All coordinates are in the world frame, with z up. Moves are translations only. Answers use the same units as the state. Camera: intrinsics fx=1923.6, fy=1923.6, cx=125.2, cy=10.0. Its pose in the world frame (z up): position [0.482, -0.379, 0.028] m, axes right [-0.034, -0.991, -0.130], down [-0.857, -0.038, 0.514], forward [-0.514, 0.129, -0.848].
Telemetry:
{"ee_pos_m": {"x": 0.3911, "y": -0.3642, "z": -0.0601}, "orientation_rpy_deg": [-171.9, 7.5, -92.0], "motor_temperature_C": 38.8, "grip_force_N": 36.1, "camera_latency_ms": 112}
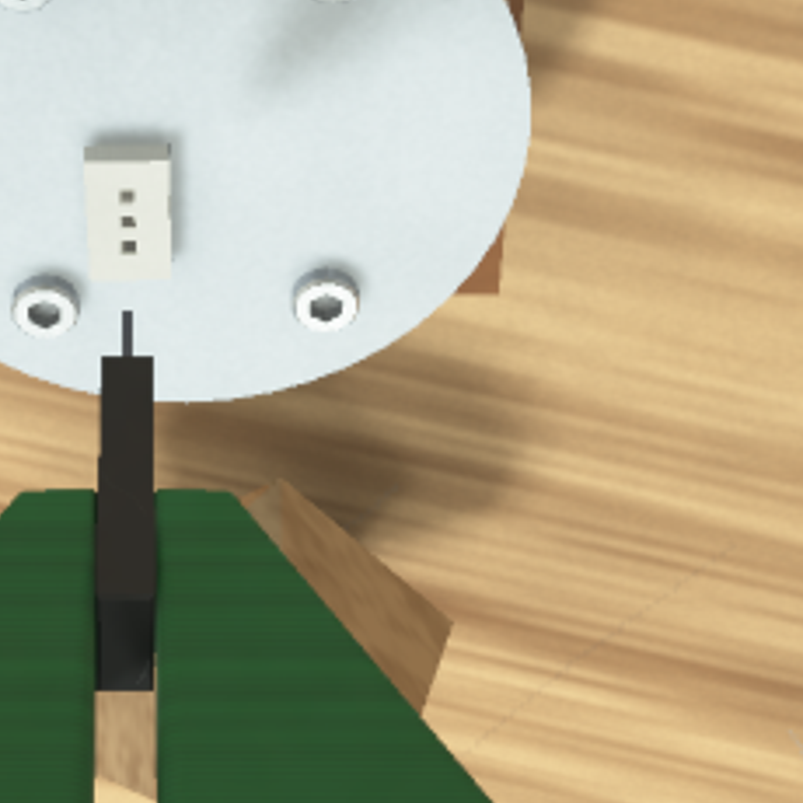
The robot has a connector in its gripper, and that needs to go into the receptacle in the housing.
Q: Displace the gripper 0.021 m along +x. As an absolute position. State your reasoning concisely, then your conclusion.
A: Now at {"x": 0.3911, "y": -0.3642, "z": -0.0601}
Move by {"x": 0.0210, "y": 0.0000, "z": 0.0000}
x: 0.3911 + 0.0210 = 0.4121
y: -0.3642 + 0.0000 = -0.3642
z: -0.0601 + 0.0000 = -0.0601
Answer: {"x": 0.4121, "y": -0.3642, "z": -0.0601}
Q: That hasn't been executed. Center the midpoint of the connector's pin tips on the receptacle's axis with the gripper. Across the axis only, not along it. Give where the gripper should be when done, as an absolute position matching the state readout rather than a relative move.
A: {"x": 0.3902, "y": -0.3642, "z": -0.0601}
